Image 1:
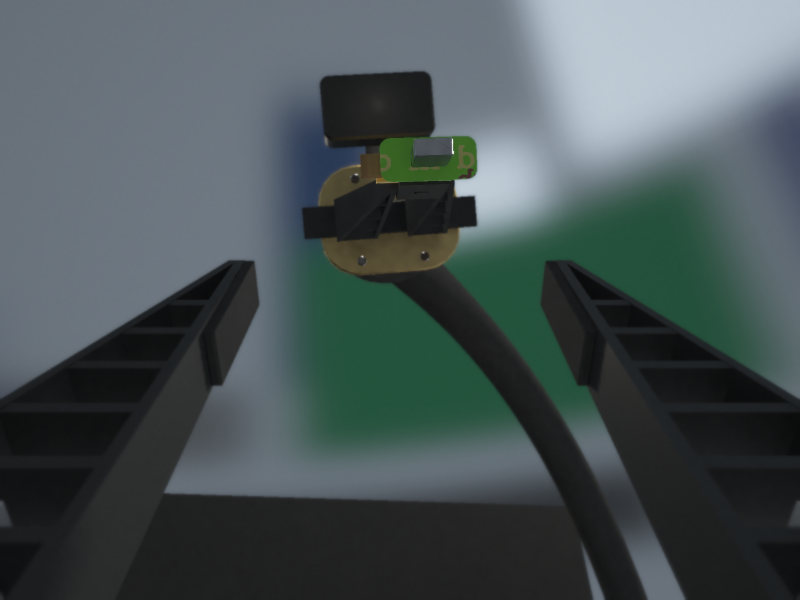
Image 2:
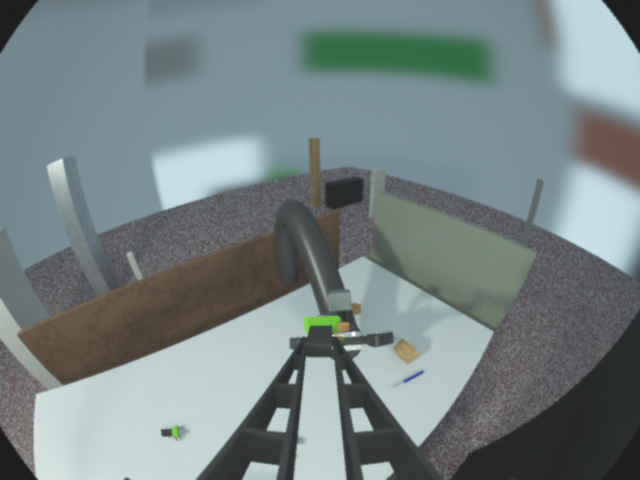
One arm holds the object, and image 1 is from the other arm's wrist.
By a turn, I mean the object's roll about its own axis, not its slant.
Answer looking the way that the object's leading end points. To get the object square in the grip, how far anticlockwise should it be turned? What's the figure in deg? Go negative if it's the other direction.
-2
